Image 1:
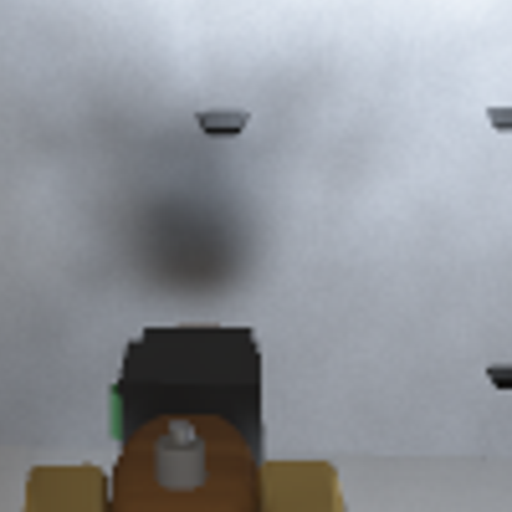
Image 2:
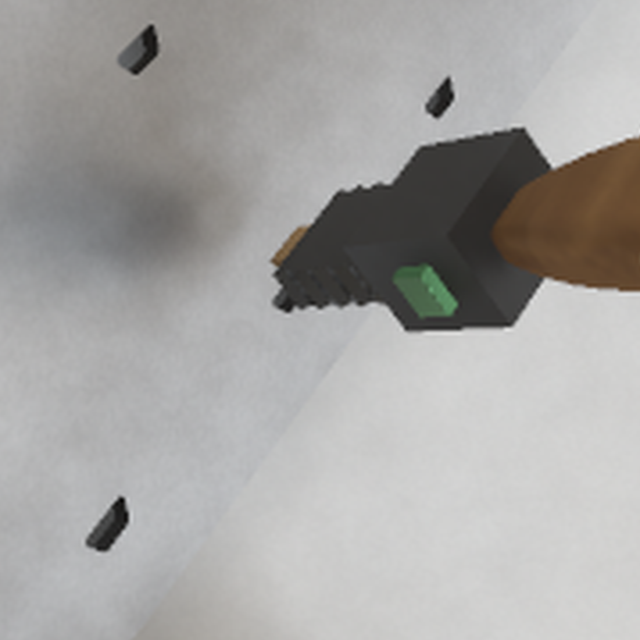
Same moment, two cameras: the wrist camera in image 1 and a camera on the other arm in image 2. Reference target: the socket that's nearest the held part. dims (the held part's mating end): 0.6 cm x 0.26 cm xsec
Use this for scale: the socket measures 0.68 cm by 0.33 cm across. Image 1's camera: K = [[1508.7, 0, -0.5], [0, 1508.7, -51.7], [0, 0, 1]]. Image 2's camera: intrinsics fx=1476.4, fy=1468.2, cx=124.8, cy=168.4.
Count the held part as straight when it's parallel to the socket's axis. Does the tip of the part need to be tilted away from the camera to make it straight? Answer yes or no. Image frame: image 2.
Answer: no
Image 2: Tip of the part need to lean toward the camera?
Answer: Yes
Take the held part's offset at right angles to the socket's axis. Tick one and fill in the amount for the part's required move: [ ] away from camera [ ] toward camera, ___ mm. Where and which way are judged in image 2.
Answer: Away from camera, 10 mm
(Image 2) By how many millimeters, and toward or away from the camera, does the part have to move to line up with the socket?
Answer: 10 mm away from the camera.
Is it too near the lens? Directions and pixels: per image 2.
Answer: Yes
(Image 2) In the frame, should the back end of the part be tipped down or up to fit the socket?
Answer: down
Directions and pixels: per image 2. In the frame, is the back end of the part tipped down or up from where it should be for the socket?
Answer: up
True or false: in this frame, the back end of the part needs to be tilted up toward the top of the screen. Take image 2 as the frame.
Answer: False
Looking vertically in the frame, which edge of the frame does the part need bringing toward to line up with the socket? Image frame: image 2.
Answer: The bottom edge
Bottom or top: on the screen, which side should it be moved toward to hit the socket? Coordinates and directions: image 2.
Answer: bottom
